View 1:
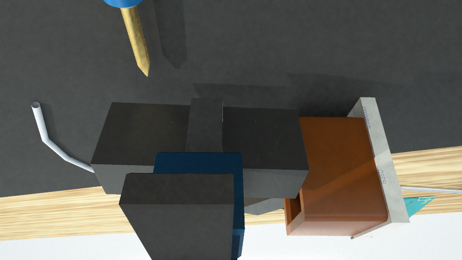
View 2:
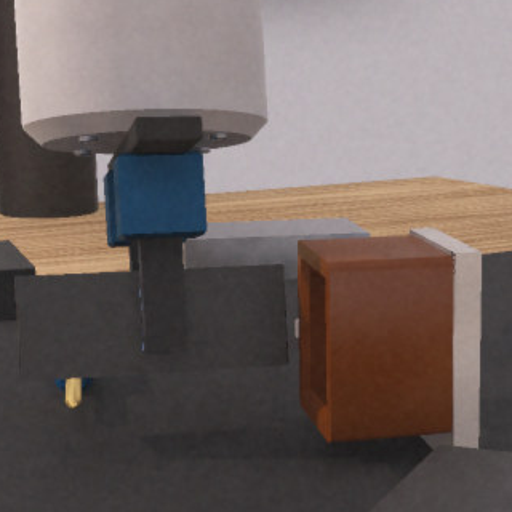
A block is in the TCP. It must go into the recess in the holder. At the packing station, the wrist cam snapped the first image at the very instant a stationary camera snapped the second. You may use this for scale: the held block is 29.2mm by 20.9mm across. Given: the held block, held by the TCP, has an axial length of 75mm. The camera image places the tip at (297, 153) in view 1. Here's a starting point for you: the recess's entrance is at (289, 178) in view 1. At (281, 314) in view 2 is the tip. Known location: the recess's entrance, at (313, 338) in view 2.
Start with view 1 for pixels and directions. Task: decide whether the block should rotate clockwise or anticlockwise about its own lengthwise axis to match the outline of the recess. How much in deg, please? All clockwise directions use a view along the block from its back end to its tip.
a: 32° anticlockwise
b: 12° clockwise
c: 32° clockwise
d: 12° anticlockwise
b
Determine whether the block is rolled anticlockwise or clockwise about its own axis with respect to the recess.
Anticlockwise
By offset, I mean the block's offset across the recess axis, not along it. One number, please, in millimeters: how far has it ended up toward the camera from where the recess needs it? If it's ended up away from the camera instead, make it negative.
+29 mm
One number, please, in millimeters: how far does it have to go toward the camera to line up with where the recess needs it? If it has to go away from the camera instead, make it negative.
-29 mm
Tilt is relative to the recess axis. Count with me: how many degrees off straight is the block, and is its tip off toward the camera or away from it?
2 degrees, away from the camera.
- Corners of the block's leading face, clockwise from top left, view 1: (297, 111), (309, 170), (296, 197), (287, 141)
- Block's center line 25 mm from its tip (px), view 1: (235, 151)
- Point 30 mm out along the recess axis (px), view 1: (229, 177)
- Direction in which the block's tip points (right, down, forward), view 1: [1.00, 0.04, 0.06]
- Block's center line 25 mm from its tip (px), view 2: (196, 318)
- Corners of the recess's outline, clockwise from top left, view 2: (302, 265), (323, 283), (325, 415), (303, 388)
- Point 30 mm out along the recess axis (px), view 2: (204, 345)
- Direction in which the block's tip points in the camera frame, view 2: [0.97, -0.06, 0.22]
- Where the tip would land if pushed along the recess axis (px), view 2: (291, 313)
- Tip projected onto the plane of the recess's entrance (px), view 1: (304, 153)
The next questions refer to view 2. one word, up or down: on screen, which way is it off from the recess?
up
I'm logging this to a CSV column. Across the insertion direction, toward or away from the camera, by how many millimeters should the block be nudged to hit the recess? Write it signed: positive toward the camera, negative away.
30
